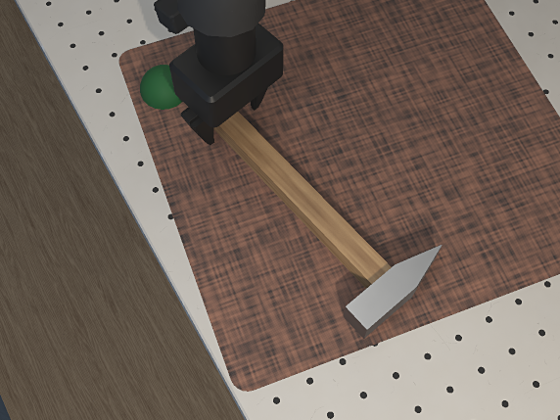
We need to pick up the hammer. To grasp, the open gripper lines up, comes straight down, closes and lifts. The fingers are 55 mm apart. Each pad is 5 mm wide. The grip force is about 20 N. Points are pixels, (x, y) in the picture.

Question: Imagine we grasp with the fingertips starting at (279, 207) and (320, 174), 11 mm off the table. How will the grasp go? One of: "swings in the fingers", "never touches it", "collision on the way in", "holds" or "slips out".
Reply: swings in the fingers
